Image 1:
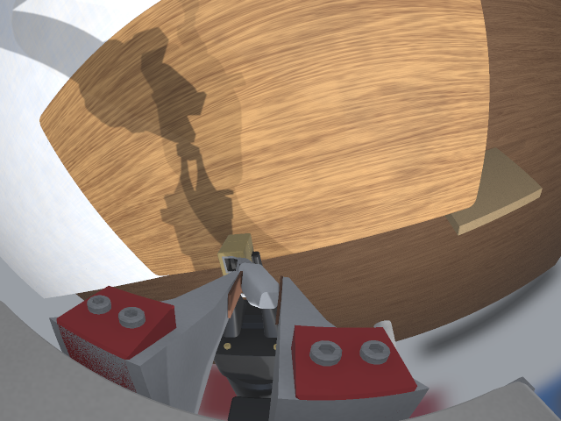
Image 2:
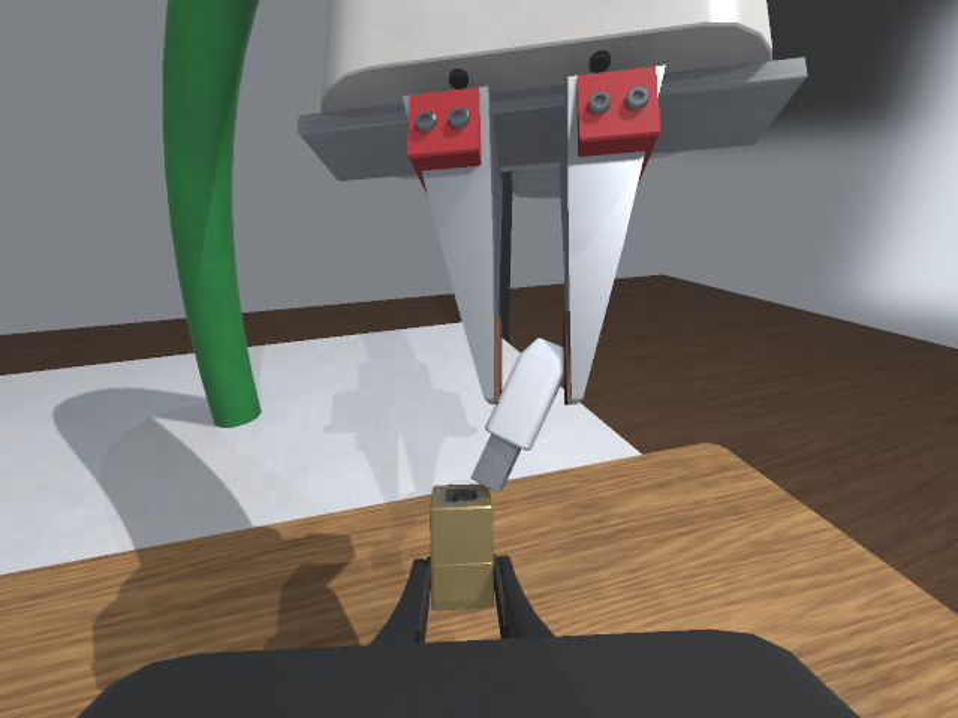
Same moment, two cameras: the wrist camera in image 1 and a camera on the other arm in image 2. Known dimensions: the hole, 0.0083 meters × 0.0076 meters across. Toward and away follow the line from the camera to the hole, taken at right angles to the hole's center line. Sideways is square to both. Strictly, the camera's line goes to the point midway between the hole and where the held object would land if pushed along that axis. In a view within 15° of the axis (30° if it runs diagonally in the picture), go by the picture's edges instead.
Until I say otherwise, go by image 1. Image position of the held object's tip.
(243, 265)
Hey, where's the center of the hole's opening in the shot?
(232, 264)
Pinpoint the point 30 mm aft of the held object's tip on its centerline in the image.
(261, 290)
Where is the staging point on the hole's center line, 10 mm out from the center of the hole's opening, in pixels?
(228, 275)
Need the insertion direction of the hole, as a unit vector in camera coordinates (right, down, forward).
[0.05, -0.31, 0.95]
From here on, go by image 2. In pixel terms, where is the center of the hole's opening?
(460, 494)
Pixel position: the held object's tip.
(487, 484)
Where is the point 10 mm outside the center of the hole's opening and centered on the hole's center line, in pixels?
(460, 454)
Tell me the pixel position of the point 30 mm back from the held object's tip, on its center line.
(537, 376)
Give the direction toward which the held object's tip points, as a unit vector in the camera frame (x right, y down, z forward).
[-0.43, 0.90, -0.09]
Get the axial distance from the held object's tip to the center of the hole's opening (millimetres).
2.1 mm
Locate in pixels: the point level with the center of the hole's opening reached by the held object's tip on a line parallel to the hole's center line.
(487, 492)
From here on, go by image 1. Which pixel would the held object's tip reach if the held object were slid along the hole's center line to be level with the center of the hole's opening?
(244, 263)
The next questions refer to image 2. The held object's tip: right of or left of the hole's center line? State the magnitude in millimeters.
right, 6.5 mm
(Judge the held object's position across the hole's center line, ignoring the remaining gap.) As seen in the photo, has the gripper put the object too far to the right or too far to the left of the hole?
It has put it too far to the right.
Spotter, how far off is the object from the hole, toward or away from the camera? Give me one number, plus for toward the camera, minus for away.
-1.0 mm
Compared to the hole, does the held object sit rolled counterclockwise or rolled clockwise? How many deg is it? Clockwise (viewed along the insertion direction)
clockwise, 22°
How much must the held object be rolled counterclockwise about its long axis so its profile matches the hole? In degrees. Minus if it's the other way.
+22
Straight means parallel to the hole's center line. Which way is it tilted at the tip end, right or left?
left
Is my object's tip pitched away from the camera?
No.
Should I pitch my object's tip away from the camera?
Yes.
